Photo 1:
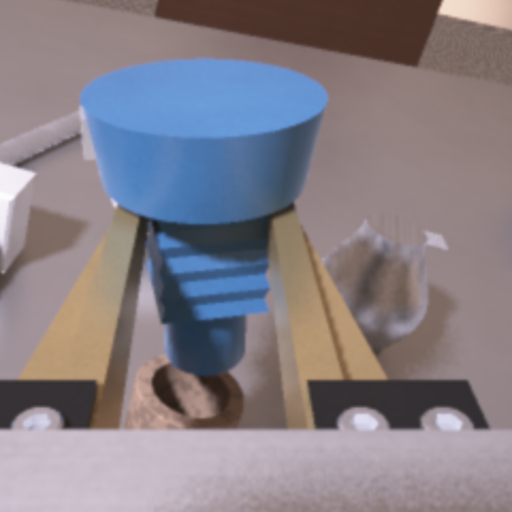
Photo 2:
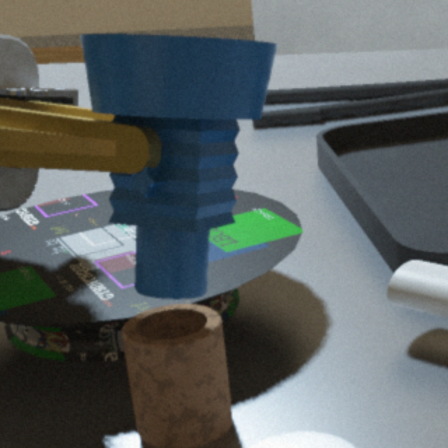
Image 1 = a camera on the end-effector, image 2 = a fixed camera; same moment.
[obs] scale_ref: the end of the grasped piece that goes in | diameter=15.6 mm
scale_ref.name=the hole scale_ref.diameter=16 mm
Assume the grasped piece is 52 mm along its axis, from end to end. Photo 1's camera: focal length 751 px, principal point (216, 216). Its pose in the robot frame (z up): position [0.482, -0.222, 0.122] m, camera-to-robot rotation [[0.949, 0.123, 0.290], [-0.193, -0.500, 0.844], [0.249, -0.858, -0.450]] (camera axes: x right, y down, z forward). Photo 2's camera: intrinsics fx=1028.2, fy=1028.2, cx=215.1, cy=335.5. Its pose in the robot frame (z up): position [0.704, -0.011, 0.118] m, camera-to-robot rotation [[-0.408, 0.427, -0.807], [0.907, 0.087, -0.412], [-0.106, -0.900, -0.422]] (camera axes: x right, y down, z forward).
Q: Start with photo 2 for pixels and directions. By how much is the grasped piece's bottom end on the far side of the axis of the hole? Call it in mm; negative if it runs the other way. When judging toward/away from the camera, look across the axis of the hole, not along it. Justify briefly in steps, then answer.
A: Photo 2: tip at (170, 292), hole at (171, 323)
Photo 1: tip at (205, 351), hole at (191, 388)
Let g be the gap along the axis, d the offset away from photo 2's camera, and s the offset to the right in photo 2
s ≈ 0.8 mm
In photo 2 it looks 6.7 mm out along the axis: 0.91 g + 0.41 d = 6.7
In photo 1 it looks 7.5 mm out along the axis: 0.77 g - 0.49 d + 0.4 s = 7.5
Solving: g = 8.2 mm, d = -1.8 mm
So: -1.8

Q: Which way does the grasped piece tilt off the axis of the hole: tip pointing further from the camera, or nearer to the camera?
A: Nearer

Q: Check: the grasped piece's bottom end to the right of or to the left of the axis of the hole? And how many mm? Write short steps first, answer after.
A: Tip at (170, 292), hole at (171, 323)
Gap along the axis ≈ 8.2 mm
Pushed straight in, it lands at (175, 326)
Its miss has a component of 3.8 px to the right
Scale that way ≈ 4.57 px/mm
Offset = 3.8 / 4.57 = 0.8 mm
So: 0.8 mm right

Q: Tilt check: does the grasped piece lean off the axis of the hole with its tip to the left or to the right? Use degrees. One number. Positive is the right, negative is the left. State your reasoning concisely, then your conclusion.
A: Tip at (170, 292)
50 mm back along its center line: (179, 51)
If it were straight, that would be at (139, 56)
The difference has a component of 41.3 px to the right
At about 5.03 px/mm, that's 41.3 / 5.03 = 8.2 mm
Its back end leans asin(8.2 / 50) = 9° that way, so its tip points to the left
So: -9

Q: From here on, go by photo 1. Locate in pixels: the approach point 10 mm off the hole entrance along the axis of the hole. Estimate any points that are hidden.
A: (203, 348)

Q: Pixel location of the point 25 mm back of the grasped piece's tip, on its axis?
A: (204, 238)

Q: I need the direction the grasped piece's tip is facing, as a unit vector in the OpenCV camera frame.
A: [0.00, 0.89, 0.46]

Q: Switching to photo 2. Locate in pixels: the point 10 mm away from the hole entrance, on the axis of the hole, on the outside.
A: (165, 281)

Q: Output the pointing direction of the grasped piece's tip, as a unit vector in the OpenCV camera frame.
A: [-0.04, 0.97, 0.24]

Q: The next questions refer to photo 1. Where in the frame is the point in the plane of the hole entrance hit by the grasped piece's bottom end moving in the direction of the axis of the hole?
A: (195, 383)
